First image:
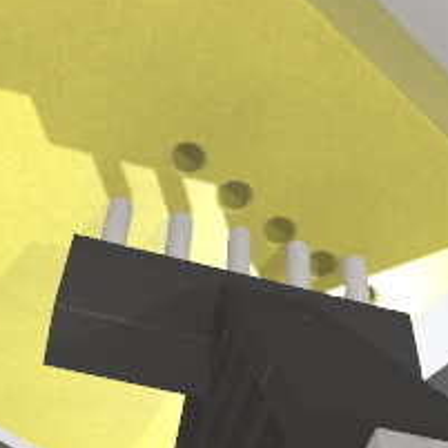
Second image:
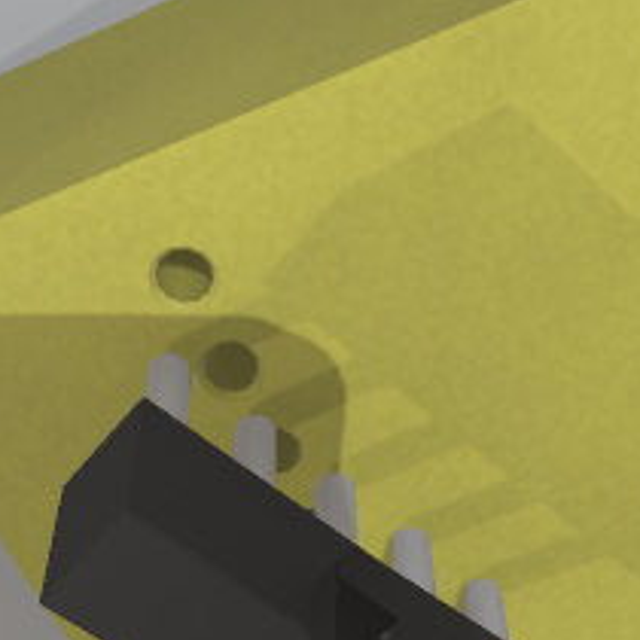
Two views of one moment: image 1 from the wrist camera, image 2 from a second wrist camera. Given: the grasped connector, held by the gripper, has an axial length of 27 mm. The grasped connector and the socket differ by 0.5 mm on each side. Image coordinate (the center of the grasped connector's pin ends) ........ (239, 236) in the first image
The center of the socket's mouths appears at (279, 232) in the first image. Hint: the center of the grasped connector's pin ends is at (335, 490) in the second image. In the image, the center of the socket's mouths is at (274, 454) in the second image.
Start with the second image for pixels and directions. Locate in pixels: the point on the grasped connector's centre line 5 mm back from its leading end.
(336, 526)
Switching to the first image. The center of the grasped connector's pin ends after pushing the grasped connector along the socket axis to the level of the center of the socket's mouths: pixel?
(239, 231)
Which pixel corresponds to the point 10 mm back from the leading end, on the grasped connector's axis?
(238, 282)
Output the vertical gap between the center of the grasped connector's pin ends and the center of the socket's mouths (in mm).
1
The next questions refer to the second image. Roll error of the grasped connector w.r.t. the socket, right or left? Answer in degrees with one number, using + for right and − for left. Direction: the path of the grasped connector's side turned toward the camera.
-27
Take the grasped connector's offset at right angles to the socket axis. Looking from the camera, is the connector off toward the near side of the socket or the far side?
Far side
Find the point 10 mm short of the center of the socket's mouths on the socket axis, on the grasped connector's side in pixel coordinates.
(271, 529)
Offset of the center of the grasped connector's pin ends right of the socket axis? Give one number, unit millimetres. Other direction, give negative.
5
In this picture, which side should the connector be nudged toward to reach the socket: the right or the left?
It should be nudged toward the left.
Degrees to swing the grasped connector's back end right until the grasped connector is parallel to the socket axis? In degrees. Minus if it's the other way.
-1
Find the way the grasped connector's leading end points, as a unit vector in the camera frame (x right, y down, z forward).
[-0.02, -0.63, 0.77]
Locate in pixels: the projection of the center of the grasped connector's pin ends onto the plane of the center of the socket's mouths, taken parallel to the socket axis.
(335, 480)
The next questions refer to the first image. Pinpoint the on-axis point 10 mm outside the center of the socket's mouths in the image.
(281, 276)
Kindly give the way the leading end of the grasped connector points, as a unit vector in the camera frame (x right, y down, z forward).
[0.01, -0.65, 0.76]
